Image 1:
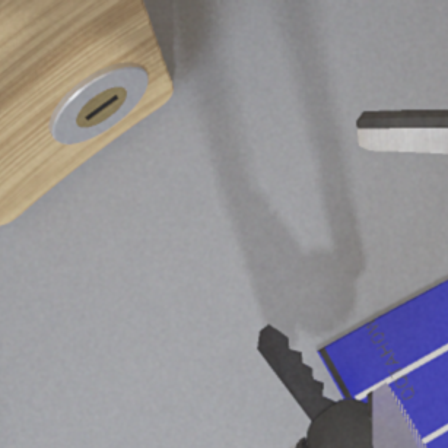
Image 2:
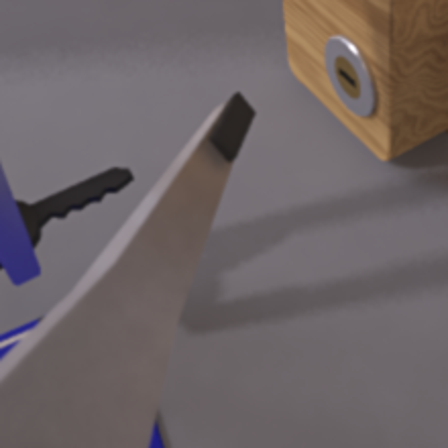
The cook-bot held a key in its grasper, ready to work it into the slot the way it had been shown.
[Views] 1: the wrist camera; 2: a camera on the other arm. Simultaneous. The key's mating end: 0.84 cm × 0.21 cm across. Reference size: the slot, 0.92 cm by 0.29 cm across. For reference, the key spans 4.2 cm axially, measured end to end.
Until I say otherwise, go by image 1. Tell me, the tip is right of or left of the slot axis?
right

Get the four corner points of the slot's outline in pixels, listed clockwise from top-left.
[84, 116], [116, 94], [118, 98], [87, 120]

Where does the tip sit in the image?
[264, 327]

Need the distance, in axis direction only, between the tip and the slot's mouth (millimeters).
68.5

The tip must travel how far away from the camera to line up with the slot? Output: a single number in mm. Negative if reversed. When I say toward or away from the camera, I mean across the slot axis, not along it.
1.2

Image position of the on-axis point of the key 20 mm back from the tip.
[316, 397]

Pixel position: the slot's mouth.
[101, 107]

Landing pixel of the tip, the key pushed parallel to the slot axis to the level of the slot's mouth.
[103, 103]

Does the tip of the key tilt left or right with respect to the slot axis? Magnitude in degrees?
1 degree left

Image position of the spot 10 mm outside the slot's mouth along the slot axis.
[122, 136]

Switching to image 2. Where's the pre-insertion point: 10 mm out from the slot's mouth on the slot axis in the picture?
[320, 89]

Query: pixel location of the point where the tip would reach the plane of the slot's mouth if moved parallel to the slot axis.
[348, 75]

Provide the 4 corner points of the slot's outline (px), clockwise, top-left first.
[339, 66], [355, 81], [356, 88], [339, 73]

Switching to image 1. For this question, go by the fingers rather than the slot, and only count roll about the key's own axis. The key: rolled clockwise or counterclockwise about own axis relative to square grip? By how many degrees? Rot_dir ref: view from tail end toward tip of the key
10 degrees clockwise

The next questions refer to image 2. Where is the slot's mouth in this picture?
[347, 77]

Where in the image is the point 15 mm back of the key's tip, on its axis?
[73, 200]

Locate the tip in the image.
[131, 173]
